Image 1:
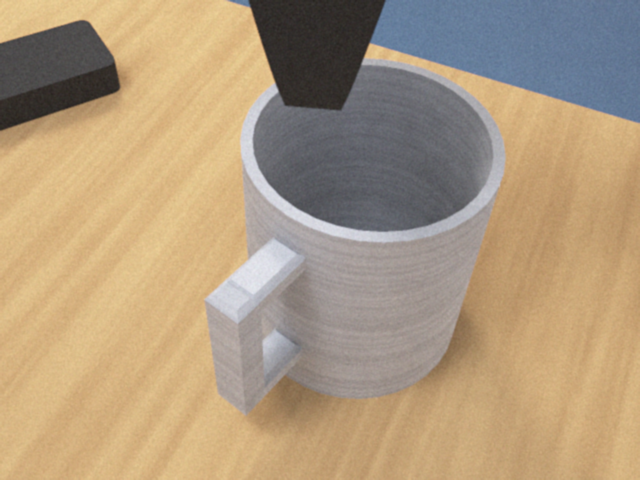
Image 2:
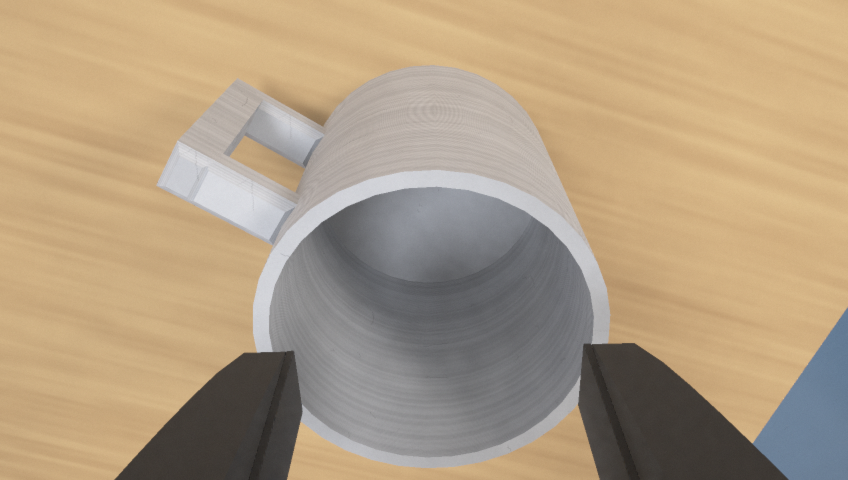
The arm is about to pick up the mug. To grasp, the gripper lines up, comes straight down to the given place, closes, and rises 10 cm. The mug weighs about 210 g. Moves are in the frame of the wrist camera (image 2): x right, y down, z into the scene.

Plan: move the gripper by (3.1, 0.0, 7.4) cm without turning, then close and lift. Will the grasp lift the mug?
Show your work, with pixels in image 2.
Open fingertips: (462, 327) and (633, 323)
Their height above the table: 5.5 cm
Way in: clear.
The fingers overlap it by 3.1 cm from their tips.
Width at the pads: 1.5 cm
Once gripped, the pads press on it about 5° from head-on.
Weight: about 210 g
Center of mass: (411, 223), 4.3 cm horizontally from the middle of where it's gripped
The pads can hold that.
Answer: Yes

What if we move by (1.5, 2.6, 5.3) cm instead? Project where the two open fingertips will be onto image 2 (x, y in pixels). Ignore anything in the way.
(402, 446) and (595, 442)
